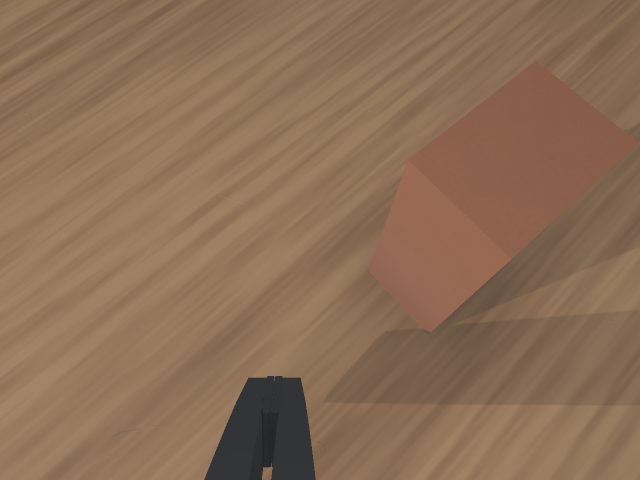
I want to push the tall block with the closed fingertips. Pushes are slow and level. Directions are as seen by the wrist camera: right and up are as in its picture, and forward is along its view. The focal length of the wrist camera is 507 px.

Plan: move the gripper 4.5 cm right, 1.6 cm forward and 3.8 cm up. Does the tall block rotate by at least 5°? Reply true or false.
false
